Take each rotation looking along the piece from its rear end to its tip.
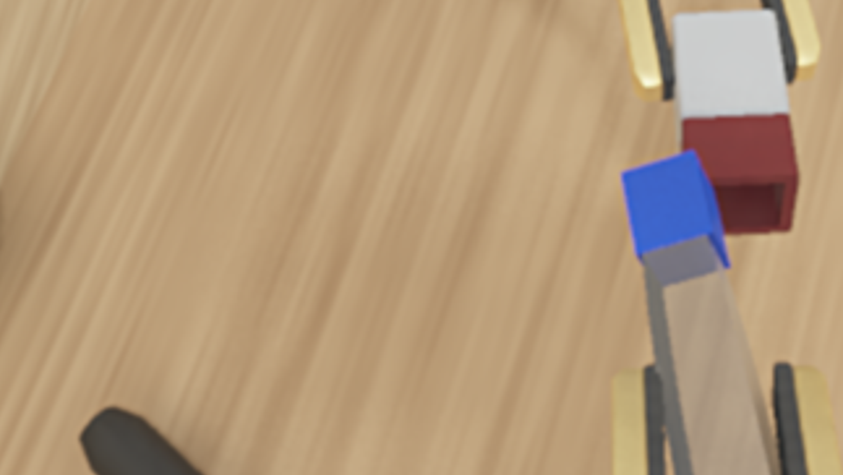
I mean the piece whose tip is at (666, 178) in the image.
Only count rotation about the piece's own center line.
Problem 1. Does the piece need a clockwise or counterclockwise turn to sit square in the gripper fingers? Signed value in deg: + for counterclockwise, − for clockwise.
-16
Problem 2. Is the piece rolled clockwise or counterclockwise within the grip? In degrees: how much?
Counterclockwise, 16°
